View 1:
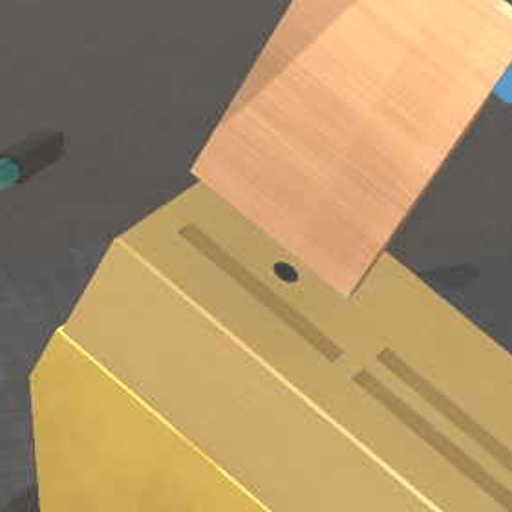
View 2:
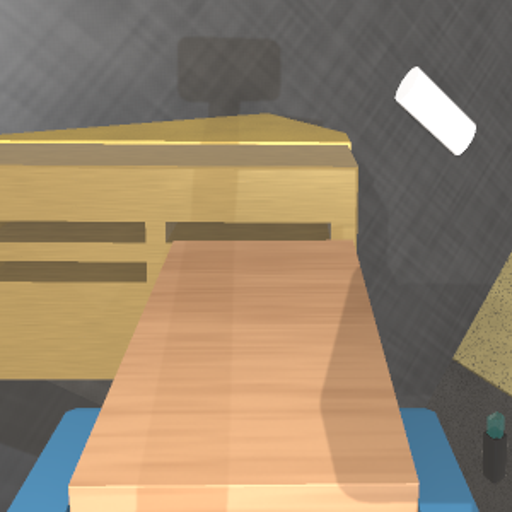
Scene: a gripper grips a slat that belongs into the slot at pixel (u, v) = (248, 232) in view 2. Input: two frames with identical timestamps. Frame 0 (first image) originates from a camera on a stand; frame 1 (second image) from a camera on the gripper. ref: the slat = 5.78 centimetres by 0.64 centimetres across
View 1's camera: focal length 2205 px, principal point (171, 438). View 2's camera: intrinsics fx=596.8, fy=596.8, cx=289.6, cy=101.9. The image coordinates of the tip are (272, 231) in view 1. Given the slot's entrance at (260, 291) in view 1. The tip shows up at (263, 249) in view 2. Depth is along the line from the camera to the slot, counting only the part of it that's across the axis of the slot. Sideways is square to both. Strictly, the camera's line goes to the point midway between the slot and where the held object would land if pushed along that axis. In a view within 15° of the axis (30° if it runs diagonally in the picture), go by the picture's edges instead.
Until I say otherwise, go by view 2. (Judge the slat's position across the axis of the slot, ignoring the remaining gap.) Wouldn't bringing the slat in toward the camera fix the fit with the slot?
No

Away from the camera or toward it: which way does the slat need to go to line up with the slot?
away

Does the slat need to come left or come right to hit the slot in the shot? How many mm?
Left, 6 mm

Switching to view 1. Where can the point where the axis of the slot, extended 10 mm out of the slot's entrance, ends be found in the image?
(276, 268)

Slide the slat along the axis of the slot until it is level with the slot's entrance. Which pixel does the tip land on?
(241, 279)

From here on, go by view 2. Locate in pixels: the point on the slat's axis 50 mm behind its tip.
(256, 339)

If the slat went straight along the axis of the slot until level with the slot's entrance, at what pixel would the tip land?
(266, 228)

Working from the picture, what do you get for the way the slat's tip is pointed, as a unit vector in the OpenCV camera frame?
[-0.01, -0.19, 0.98]

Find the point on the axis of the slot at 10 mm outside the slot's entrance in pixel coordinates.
(246, 243)

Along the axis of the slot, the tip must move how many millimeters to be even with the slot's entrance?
20 mm

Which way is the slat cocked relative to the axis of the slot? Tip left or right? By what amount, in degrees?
Left, 1.2°

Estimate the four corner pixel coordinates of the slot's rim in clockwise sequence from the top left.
(165, 221), (331, 222), (330, 243), (165, 243)

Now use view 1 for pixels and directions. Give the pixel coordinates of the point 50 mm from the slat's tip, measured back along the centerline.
(358, 97)

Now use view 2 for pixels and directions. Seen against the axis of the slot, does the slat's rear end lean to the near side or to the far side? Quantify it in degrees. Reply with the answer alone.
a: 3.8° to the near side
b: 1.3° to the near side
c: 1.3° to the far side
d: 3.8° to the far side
d

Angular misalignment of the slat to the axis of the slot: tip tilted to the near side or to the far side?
Near side

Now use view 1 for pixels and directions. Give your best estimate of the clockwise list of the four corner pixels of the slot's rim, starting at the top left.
(177, 231), (190, 222), (345, 351), (332, 362)
